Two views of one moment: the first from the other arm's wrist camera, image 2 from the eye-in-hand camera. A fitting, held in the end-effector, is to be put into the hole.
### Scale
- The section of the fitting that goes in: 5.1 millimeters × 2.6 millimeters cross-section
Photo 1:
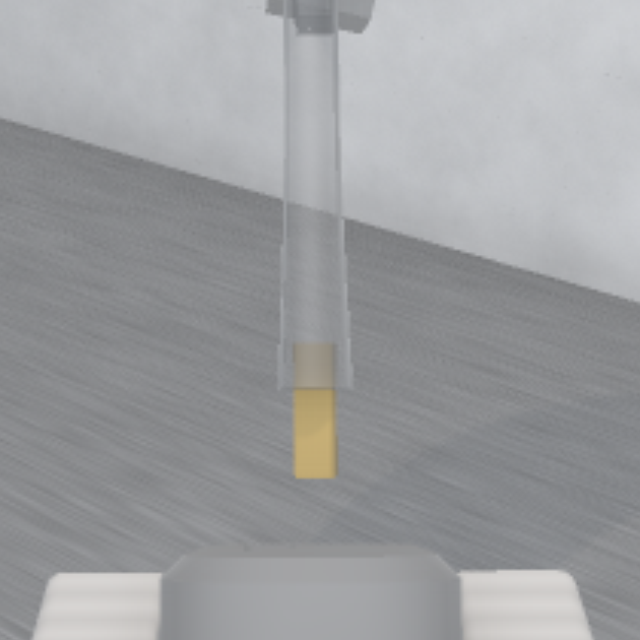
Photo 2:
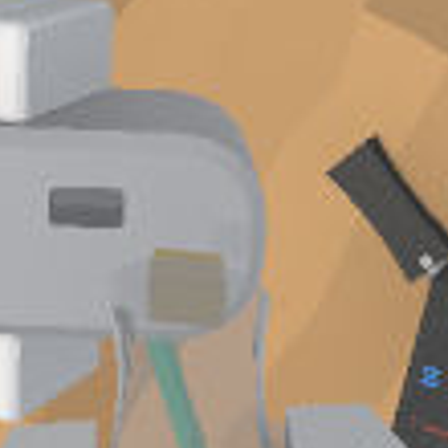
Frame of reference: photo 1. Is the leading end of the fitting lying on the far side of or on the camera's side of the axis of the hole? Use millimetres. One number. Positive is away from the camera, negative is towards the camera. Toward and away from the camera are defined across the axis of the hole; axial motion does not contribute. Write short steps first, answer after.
Photo 1: tip at (316, 477), hole at (269, 548)
Photo 2: tip at (186, 267), hole at (86, 207)
Let g be the gap along the axis, d the offset away from photo 1's camera, and s the offset to the right in photo 1
s ≈ 3.1 mm
In photo 1 it looks 4.5 mm out along the axis: 1.0 g + 0.02 d = 4.5
In photo 2 it looks 7.2 mm across the axis (right is positive): 1.0 d - 0.01 s = 7.2
Solving: g = 4.4 mm, d = 7.2 mm
Final answer: 7.2
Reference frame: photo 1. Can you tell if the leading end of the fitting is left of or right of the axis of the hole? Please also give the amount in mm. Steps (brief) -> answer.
Tip at (316, 477), hole at (269, 548)
Gap along the axis ≈ 4.3 mm
Pushed straight in, it lands at (317, 545)
Its miss has a component of 48.2 px right
Scale that way ≈ 15.73 px/mm
Offset = 48.2 / 15.73 = 3.1 mm
Final answer: Right, 3.1 mm
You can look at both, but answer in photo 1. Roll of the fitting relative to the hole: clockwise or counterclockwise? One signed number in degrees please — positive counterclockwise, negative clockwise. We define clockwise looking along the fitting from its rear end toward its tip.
-4
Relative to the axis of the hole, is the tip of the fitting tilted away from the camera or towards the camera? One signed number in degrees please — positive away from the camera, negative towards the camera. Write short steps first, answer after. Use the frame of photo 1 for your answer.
If it were straight, the fitting would be seen about 91° from end-on
It's seen about 89° from end-on
Its rear end leans 91 - 89 = 2° towards the camera, so its tip points away from the camera
Final answer: 2
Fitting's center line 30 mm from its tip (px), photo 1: (311, 36)
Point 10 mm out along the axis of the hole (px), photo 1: (268, 383)
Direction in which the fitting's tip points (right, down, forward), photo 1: [0.01, 0.98, -0.20]
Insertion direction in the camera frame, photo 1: [0.01, 0.97, -0.23]
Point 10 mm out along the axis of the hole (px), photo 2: (86, 246)
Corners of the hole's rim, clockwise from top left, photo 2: (49, 186), (125, 188), (123, 228), (48, 225)
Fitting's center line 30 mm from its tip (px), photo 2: (192, 425)
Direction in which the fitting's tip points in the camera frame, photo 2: [0.02, -0.32, 0.95]
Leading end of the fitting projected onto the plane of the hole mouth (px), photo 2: (183, 250)
